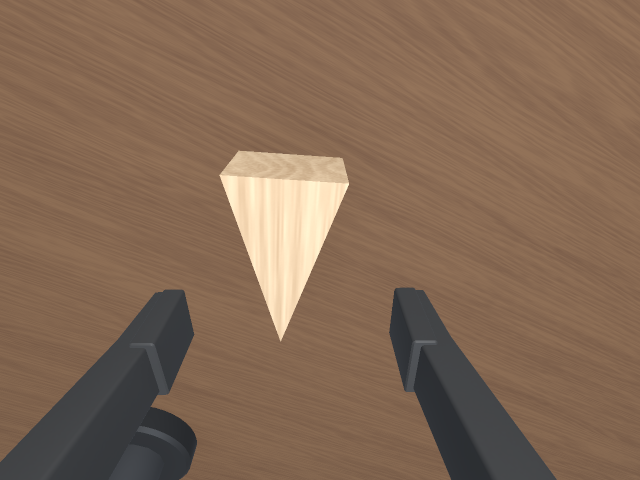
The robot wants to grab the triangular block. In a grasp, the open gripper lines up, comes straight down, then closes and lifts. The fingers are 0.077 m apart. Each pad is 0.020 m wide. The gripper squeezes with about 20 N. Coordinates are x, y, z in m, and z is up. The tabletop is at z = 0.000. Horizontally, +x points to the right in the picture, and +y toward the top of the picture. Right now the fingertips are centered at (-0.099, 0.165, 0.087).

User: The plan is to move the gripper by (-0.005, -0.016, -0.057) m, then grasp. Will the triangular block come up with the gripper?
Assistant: Yes

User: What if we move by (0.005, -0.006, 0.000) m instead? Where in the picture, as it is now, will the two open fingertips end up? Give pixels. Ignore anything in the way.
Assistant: (205, 325) and (402, 323)

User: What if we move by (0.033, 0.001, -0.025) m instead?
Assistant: (282, 273) and (455, 272)

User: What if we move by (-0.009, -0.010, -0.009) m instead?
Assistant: (179, 317) and (363, 315)

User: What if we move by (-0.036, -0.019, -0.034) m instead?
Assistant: (146, 298) and (301, 297)

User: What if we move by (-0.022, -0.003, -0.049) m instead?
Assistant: (178, 254) and (330, 253)

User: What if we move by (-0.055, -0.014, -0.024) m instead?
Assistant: (90, 303) and (258, 302)

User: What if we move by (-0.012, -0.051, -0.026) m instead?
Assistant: (200, 356) and (349, 354)

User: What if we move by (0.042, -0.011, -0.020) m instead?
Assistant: (303, 301) and (474, 300)
